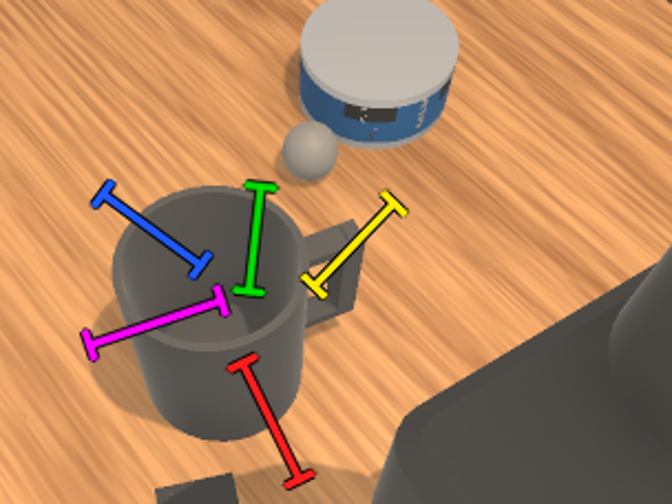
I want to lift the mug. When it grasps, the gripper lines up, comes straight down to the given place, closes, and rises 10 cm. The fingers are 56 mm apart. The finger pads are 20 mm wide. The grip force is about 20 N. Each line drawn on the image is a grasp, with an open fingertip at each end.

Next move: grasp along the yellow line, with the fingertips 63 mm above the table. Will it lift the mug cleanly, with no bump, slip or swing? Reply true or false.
false
